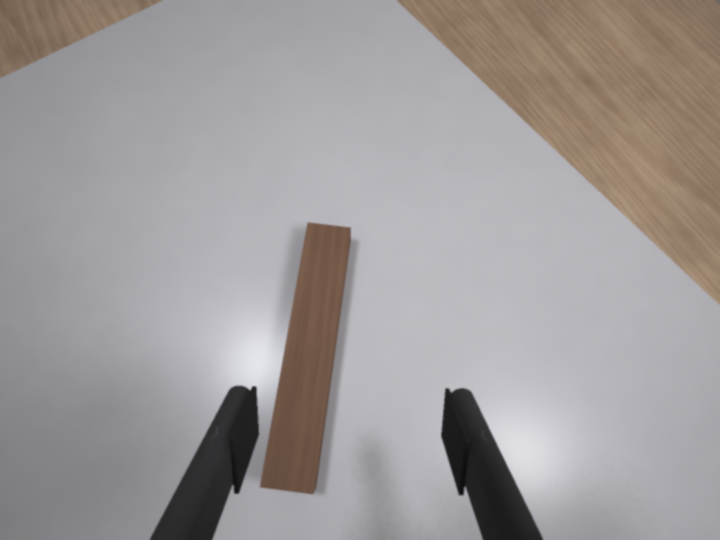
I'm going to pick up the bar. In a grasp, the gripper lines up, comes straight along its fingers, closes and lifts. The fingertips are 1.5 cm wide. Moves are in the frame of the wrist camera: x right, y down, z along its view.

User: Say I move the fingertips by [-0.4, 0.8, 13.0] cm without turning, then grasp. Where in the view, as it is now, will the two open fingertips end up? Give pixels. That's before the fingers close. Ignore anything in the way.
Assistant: [306, 347] and [391, 349]

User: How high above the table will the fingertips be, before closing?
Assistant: 1.1 cm

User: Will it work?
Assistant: No

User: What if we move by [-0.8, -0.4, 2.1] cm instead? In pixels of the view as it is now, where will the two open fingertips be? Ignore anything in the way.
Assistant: [249, 375] and [404, 377]

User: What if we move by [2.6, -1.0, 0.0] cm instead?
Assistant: [356, 371] and [540, 374]

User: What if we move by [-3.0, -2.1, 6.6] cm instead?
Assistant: [226, 307] and [341, 309]

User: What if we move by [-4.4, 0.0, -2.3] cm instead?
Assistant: [20, 447] and [256, 450]

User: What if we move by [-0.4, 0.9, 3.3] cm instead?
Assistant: [270, 404] and [412, 405]

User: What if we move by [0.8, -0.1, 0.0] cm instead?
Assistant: [287, 405] and [472, 407]

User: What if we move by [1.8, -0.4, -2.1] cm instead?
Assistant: [319, 424] and [546, 427]

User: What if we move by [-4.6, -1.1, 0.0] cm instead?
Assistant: [84, 367] and [270, 369]
